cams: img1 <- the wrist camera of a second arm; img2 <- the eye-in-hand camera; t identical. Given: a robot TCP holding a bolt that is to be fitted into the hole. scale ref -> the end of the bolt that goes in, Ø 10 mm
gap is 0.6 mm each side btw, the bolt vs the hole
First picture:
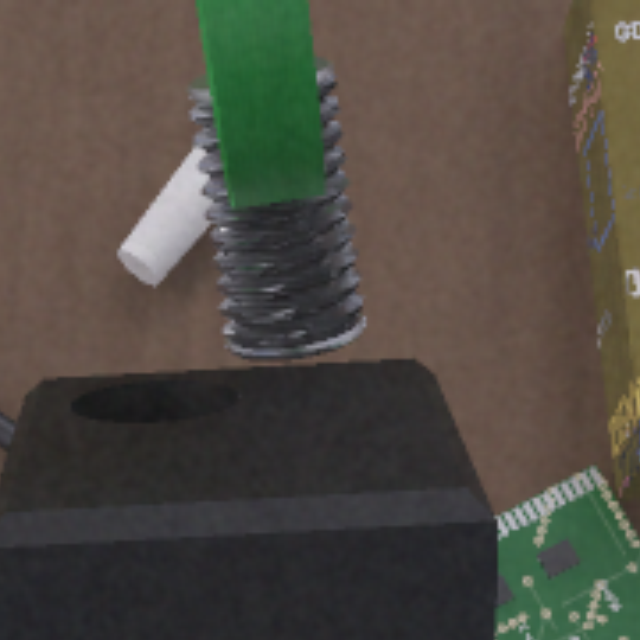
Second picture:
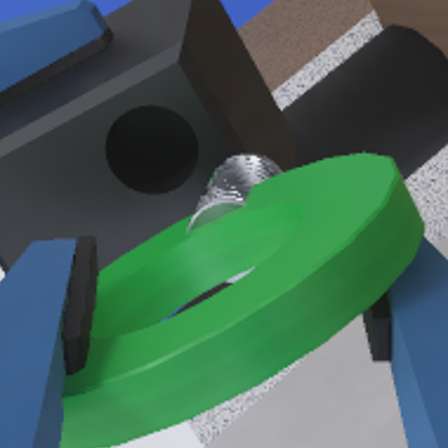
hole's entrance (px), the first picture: [155, 400]
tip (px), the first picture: [296, 339]
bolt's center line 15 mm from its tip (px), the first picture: [264, 113]
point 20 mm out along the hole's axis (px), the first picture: [134, 76]
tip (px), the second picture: [250, 191]
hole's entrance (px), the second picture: [152, 150]
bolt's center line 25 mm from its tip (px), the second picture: [218, 267]
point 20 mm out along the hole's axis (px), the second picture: [137, 214]
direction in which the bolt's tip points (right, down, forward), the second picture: [0.14, -0.43, 0.89]
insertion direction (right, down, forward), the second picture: [0.03, -0.48, 0.88]
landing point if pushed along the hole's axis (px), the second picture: [250, 186]
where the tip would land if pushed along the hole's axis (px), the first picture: [296, 364]

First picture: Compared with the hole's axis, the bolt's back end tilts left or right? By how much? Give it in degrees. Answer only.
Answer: 6° left

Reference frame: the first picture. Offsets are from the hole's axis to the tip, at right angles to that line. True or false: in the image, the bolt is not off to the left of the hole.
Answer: True

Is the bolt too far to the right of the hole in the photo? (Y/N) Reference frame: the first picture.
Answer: Y

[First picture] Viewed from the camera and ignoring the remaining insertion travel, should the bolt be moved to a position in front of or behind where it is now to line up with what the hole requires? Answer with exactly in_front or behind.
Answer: in_front

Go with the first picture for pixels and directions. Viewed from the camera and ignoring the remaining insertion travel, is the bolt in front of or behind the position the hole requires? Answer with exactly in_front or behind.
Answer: behind

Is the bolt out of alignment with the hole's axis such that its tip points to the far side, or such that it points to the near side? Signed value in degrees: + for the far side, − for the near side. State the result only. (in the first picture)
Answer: 4

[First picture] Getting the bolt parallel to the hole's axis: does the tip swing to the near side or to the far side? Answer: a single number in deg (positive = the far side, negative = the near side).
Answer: -4

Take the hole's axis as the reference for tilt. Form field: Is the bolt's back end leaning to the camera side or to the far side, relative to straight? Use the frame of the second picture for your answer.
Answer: The back end leans 2° to the camera side.

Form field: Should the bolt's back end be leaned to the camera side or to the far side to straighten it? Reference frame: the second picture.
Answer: The back end should be leaned 2° to the far side.

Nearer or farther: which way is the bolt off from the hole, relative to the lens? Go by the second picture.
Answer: Farther
